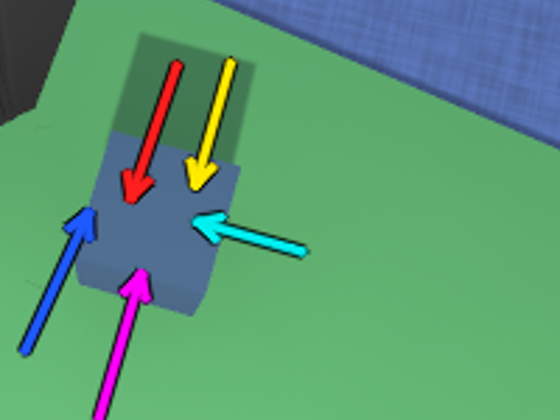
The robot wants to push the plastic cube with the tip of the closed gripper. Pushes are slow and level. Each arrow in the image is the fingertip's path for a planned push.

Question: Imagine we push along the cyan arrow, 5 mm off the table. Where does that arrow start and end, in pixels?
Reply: From (302, 251) to (197, 222)

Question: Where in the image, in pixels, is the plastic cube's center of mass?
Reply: (154, 229)

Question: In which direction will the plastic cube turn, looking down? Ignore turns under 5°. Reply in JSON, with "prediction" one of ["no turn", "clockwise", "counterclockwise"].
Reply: {"prediction": "counterclockwise"}
